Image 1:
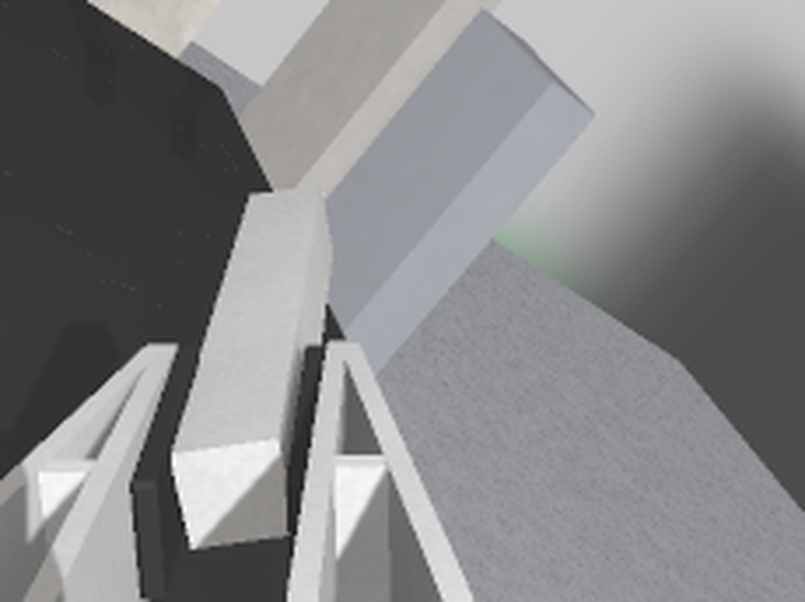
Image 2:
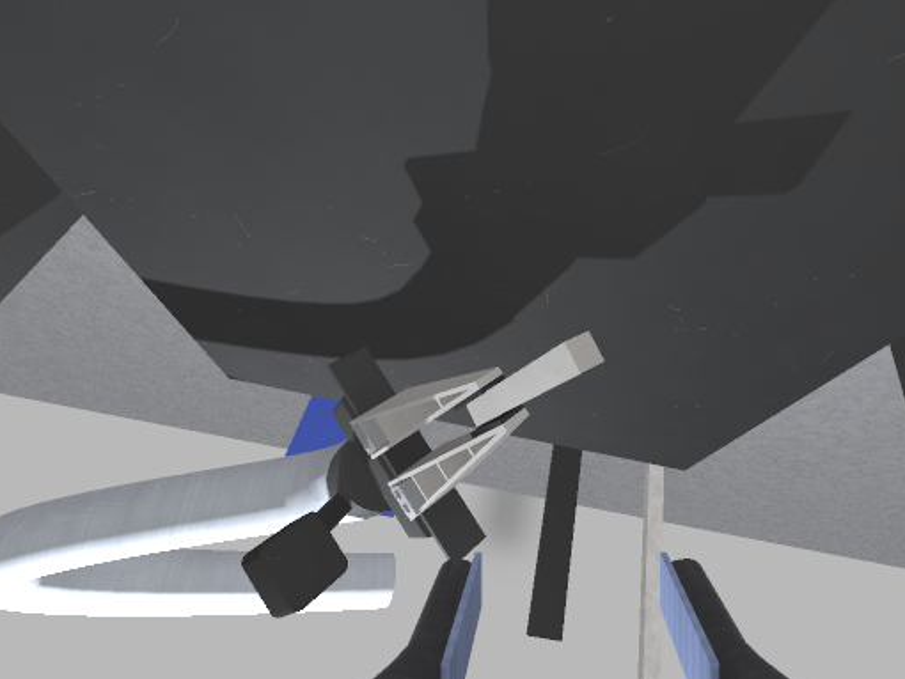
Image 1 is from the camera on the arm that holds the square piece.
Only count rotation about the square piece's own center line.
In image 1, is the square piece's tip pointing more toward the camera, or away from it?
away
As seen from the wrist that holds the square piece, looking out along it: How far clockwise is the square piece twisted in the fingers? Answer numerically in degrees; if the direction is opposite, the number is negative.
-8
